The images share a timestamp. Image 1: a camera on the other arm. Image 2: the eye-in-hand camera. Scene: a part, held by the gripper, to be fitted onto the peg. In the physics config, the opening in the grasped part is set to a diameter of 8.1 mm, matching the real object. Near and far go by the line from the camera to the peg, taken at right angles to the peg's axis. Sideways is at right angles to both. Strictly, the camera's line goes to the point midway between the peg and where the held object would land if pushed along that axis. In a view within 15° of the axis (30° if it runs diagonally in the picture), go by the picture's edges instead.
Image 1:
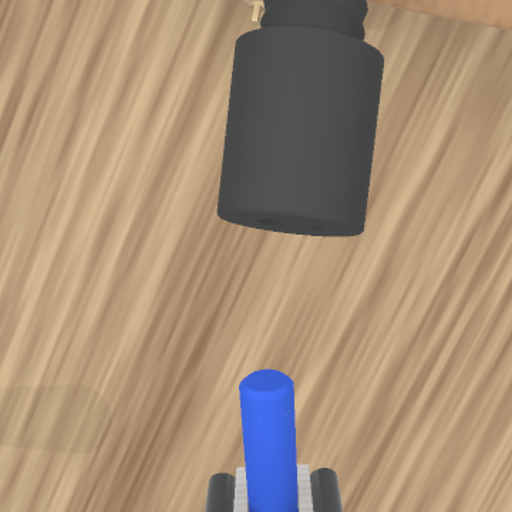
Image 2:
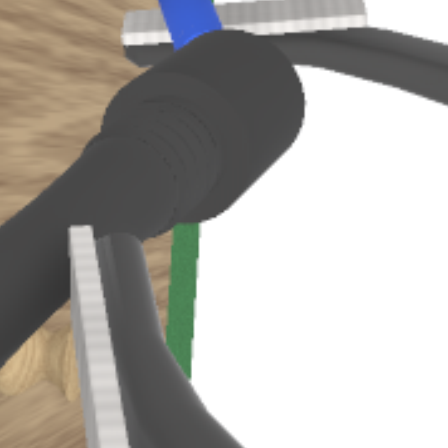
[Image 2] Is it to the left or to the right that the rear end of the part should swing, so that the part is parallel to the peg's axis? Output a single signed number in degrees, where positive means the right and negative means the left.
+25
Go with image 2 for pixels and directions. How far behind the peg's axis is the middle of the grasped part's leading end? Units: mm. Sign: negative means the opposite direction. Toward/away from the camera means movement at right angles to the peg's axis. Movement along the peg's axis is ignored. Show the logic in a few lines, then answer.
Image 2: leading end at (234,98), peg at (206,58)
Image 1: leading end at (290,225), peg at (266,380)
Let g be the gap along the axis, d the offset away from image 2's camera, and s the offset to the right in image 2
s ≈ 1.5 mm
In image 2 it looks 5.8 mm out along the axis: 0.42 g + 0.91 d - 0.01 s = 5.8
In image 1 it looks 18.6 mm out along the axis: 0.85 g - 0.12 d - 0.51 s = 18.6
Solving: g = 22.2 mm, d = -3.9 mm
Answer: -3.9
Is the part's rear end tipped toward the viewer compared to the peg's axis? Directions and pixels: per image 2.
Yes
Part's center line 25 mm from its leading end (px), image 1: (314,15)
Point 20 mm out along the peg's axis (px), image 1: (258,242)
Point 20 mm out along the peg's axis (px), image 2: (230,120)
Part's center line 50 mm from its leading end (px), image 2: (56,244)
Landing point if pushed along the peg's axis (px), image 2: (207,31)
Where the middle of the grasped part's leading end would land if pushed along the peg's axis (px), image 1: (295,380)
